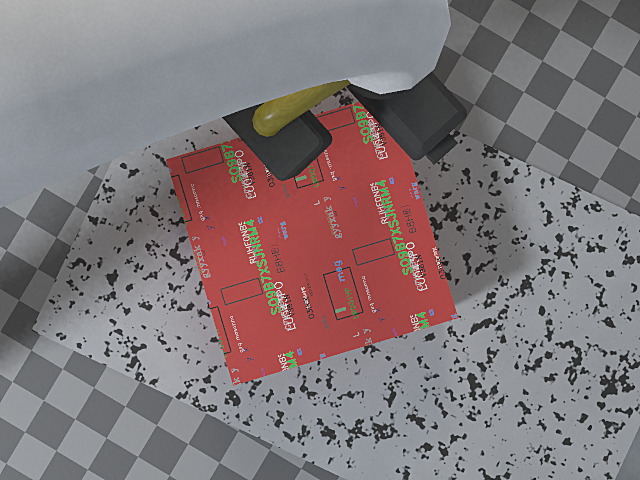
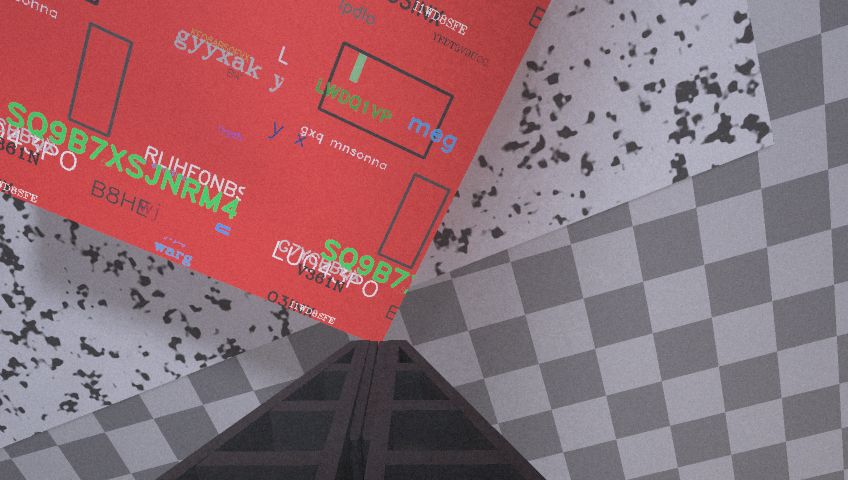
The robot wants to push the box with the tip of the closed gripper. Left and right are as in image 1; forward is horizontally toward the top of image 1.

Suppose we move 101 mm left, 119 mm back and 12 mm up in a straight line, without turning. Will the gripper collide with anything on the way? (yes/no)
no
